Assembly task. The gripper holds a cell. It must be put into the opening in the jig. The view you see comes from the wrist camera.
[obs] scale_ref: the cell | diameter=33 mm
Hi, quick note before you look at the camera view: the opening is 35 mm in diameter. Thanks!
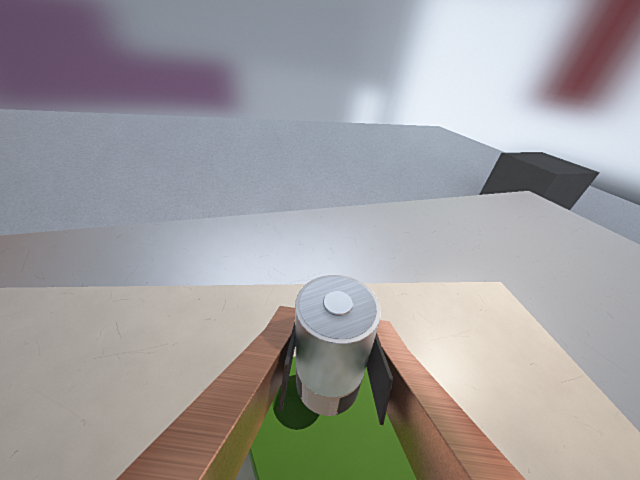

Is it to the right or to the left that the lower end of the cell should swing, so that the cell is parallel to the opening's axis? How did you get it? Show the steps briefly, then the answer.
Lower end at (327, 380)
50 mm back along its center line: (335, 321)
If it were straight, that would be at (343, 322)
The difference has a component of 8.2 px to the left
At about 2.46 px/mm, that's 8.2 / 2.46 = 3.3 mm
Its top leans asin(3.3 / 50) = 4° that way, so its lower end points to the right
Answer: Left
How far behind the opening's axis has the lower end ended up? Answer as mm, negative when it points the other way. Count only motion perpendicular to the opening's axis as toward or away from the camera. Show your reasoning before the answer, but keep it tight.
Lower end at (327, 380), opening at (297, 400)
Gap along the axis ≈ 58.5 mm
Pushed straight in, it lands at (316, 422)
Its miss has a component of 17.1 px toward the viewer
Scale that way ≈ 1.66 px/mm
Offset = 17.1 / 1.66 = 10.3 mm
Answer: -10.3
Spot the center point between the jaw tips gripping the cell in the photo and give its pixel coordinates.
(332, 330)
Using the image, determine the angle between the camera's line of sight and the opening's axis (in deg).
22
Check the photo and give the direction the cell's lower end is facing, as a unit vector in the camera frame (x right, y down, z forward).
[-0.05, 0.80, 0.59]
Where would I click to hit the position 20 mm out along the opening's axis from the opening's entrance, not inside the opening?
(299, 386)
